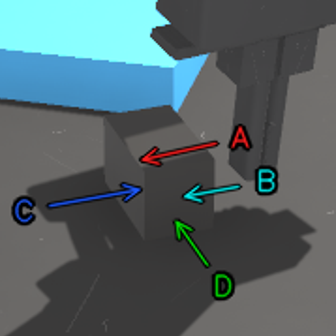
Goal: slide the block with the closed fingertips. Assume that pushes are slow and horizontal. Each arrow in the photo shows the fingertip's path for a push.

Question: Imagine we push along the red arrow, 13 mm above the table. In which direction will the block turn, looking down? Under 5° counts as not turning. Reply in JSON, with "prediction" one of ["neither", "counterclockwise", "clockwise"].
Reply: {"prediction": "counterclockwise"}

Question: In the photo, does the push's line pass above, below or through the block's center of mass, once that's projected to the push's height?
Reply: Above it

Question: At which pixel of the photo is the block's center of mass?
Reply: [157, 170]

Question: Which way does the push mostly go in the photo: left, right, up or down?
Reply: left

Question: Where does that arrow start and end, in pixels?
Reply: From [216, 143] to [143, 159]
